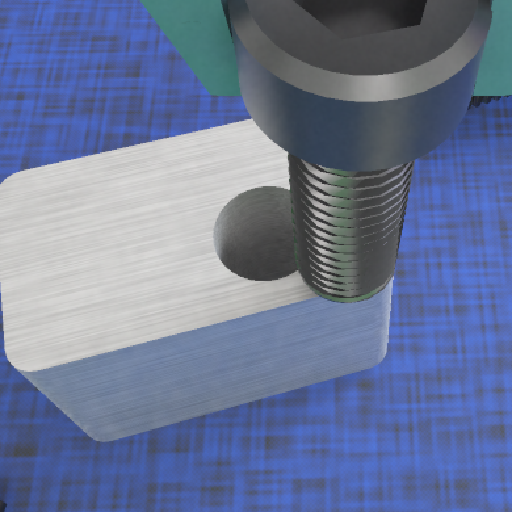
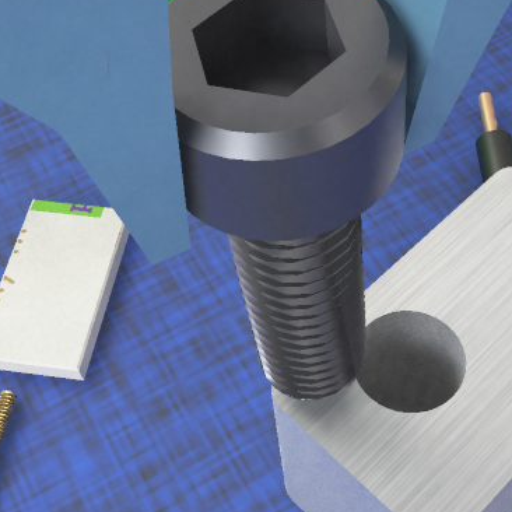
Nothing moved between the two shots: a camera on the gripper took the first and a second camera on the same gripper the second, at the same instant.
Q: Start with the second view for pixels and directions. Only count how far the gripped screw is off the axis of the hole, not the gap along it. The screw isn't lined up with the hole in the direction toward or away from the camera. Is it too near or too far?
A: Too near
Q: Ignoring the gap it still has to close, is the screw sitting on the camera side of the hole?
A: Yes
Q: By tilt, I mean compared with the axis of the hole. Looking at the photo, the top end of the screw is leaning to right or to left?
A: left
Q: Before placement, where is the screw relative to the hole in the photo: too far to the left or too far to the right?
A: It's too far to the left.
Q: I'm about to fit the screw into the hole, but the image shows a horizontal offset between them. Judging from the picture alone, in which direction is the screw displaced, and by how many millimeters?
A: Left, 17.9 mm.
